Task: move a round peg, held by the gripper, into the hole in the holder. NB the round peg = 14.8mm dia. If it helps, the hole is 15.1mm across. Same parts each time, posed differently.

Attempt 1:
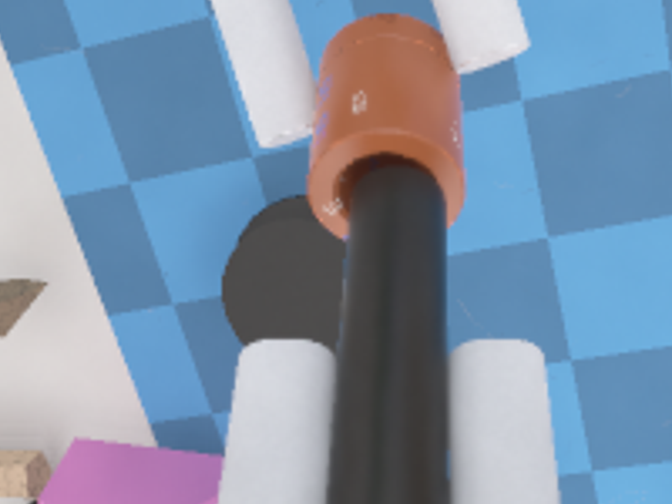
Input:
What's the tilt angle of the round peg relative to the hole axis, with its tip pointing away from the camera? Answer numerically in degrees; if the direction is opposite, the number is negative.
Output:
0
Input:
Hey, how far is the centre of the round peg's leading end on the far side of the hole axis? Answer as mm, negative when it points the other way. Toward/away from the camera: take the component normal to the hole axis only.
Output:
0.3
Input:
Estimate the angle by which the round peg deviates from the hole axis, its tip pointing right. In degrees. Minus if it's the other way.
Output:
1

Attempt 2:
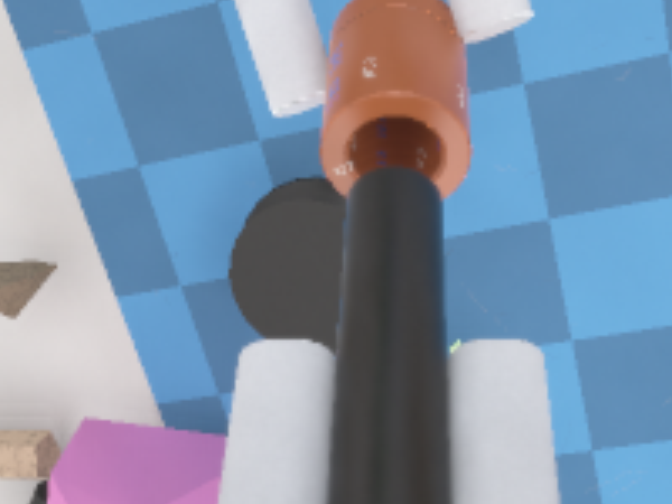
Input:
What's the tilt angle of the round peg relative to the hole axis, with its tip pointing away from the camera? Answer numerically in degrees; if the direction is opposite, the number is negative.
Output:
0
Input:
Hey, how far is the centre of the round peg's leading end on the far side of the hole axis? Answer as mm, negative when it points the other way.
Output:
0.0
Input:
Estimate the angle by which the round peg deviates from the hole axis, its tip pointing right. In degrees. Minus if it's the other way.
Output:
0

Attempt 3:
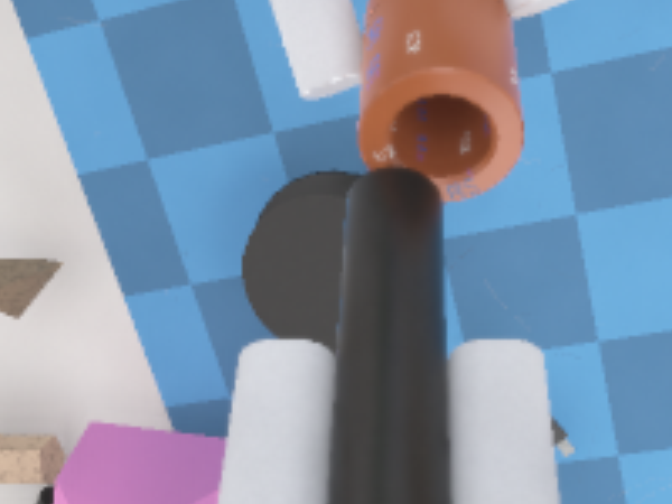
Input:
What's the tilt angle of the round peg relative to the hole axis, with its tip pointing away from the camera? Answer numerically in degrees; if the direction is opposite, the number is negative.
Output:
0
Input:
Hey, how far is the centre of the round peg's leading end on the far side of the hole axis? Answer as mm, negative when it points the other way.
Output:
10.5
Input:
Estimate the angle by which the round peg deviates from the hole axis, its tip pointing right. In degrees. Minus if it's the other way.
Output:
0

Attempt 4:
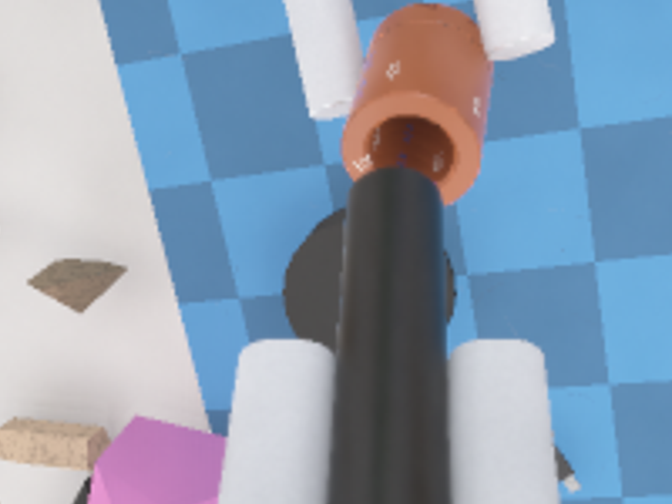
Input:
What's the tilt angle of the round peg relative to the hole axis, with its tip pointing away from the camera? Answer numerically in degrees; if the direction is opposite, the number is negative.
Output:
-2
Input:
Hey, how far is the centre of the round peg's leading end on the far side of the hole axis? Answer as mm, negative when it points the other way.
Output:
-5.9
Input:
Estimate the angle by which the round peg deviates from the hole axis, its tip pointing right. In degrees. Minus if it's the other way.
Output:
-8

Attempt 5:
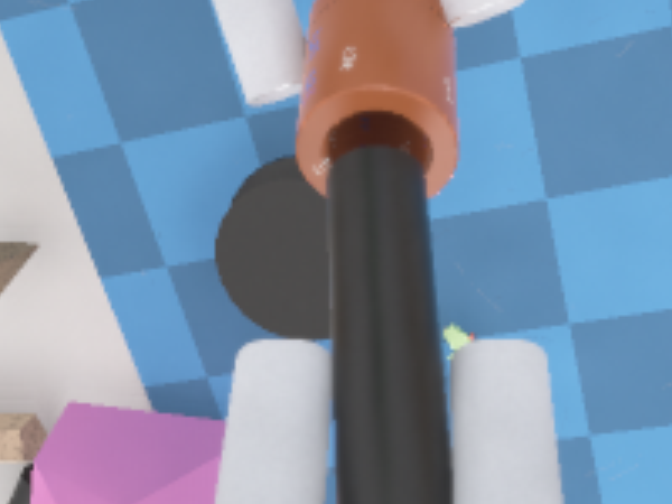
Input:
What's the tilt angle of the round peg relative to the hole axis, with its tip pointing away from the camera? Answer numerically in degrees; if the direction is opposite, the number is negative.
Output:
-8
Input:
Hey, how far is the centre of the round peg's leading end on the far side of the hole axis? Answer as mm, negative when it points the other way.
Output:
2.0
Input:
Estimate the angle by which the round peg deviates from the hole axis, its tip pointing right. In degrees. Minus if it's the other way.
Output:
-4

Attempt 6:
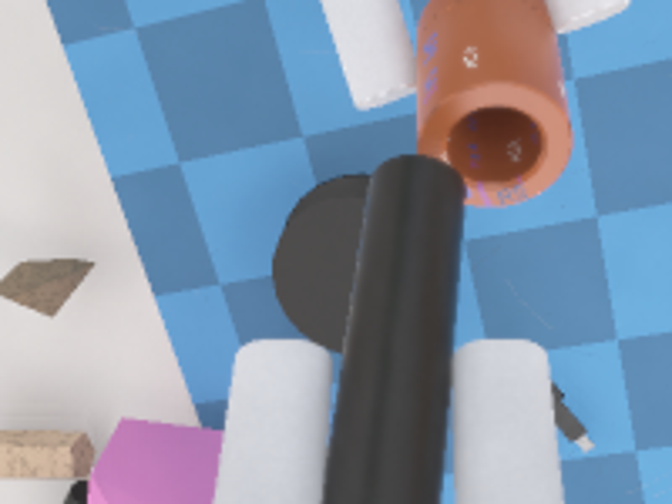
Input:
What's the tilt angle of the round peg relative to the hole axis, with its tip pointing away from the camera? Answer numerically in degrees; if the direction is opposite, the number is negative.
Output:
-6
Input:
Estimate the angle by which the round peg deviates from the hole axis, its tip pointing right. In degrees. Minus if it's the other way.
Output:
5

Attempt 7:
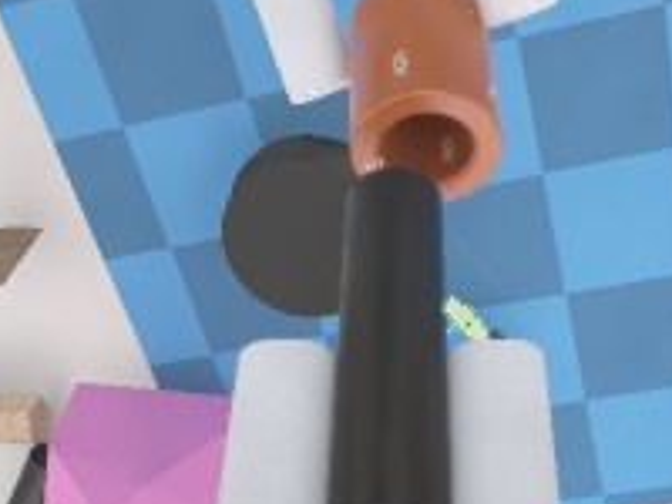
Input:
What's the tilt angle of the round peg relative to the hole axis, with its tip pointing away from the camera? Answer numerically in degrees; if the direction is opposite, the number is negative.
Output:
4
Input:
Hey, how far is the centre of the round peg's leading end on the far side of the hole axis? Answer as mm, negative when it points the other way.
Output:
0.1
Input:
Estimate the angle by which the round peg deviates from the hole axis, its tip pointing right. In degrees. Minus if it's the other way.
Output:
2
